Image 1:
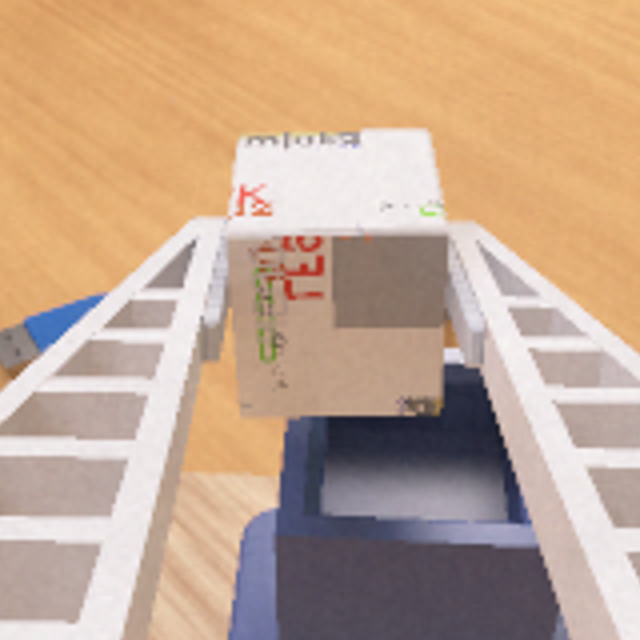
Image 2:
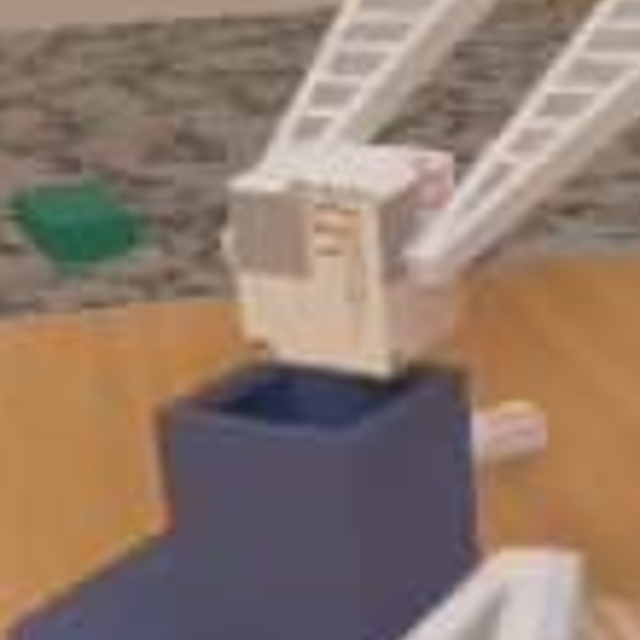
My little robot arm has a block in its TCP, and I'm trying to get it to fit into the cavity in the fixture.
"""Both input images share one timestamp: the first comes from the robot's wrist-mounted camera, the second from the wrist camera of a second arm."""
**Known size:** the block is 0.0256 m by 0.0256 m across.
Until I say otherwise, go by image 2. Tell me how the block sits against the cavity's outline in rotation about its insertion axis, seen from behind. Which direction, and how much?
Counterclockwise, 3 degrees
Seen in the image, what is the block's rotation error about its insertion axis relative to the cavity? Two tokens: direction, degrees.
anticlockwise 3
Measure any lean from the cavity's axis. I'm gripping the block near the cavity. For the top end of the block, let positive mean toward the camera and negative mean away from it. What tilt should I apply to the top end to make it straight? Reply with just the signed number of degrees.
-3
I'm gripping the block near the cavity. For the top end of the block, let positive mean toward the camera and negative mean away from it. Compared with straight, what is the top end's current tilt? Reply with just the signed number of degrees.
3
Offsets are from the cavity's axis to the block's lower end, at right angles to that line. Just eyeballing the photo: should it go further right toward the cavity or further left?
It should go further left.
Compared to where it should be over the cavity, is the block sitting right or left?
right
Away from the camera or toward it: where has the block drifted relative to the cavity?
Toward it
